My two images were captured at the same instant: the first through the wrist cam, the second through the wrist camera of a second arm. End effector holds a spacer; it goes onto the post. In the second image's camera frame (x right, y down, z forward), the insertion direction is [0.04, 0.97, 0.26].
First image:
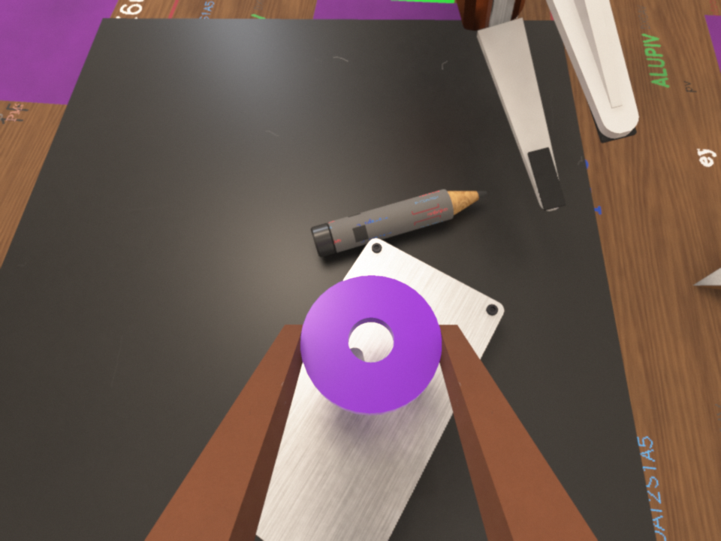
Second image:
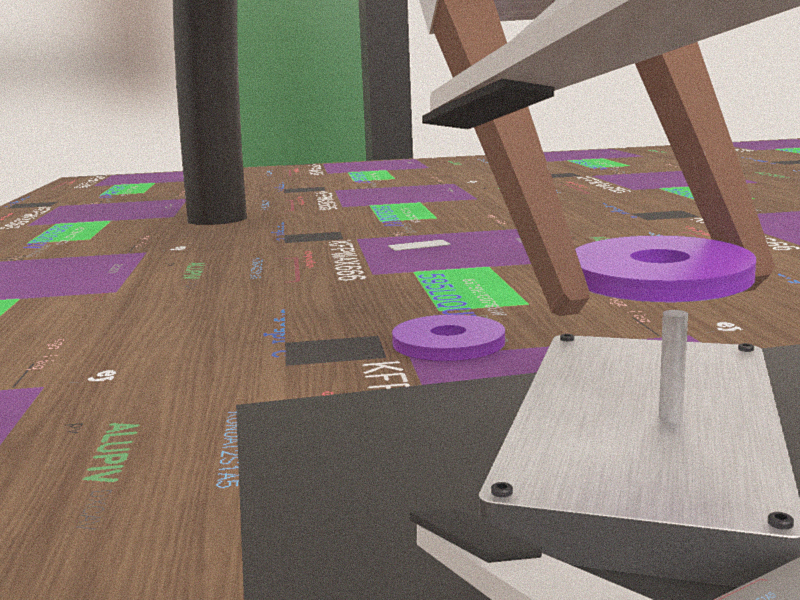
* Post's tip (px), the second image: [675, 313]
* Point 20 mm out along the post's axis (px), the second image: [678, 244]
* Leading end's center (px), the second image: [659, 276]
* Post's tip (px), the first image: [354, 356]
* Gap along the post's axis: 12 mm
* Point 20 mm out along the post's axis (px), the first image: [351, 343]
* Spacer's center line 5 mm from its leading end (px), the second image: [659, 258]
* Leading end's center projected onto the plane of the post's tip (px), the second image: [657, 317]
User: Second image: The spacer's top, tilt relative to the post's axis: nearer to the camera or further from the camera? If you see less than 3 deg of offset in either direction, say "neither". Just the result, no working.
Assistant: neither
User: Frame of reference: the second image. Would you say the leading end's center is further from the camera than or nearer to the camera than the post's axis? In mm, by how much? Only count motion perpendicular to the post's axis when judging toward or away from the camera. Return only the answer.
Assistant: Nearer, 5 mm
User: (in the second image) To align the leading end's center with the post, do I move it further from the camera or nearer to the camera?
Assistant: Further
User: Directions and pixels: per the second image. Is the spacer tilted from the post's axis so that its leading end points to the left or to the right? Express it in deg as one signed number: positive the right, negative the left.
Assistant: 0
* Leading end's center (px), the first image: [371, 343]
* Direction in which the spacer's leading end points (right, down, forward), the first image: [0.00, 0.42, 0.91]
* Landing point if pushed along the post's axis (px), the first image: [371, 351]
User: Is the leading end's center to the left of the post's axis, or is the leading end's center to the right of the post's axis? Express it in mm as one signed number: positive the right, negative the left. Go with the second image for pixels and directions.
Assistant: -5
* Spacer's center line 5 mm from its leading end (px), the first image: [371, 340]
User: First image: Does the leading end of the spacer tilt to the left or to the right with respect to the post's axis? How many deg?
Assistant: Left, 1 deg
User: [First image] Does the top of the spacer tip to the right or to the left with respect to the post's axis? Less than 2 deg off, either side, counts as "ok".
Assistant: ok
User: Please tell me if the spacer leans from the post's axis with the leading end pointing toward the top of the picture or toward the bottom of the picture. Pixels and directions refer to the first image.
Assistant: Down
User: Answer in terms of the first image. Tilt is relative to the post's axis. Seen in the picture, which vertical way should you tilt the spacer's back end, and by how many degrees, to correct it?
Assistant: Down, 2°
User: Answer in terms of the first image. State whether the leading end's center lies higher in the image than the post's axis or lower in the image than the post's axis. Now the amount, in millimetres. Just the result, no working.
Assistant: Higher, 2 mm
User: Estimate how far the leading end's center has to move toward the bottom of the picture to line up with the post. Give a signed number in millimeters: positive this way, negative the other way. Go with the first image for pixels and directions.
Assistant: 2
